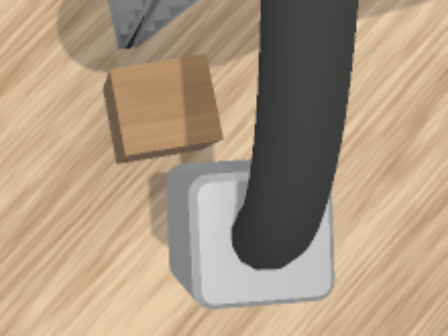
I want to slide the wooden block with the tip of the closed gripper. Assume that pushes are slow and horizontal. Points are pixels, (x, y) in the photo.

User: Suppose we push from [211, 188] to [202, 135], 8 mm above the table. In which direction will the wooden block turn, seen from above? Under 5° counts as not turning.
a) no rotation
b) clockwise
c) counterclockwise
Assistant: c
